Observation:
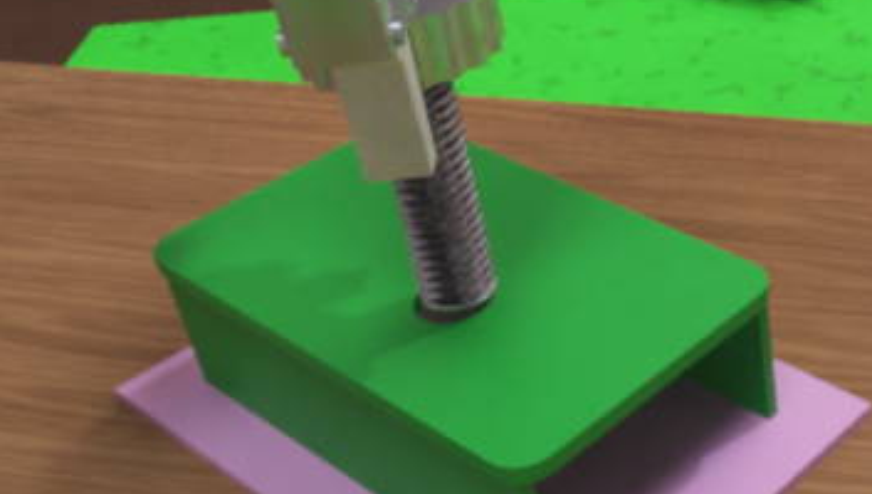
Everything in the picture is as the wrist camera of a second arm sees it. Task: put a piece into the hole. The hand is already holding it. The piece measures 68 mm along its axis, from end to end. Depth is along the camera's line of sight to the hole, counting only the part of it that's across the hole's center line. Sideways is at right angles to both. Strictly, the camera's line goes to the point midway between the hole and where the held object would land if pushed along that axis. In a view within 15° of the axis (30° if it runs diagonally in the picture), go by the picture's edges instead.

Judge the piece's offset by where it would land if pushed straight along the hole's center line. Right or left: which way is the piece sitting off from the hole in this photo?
right
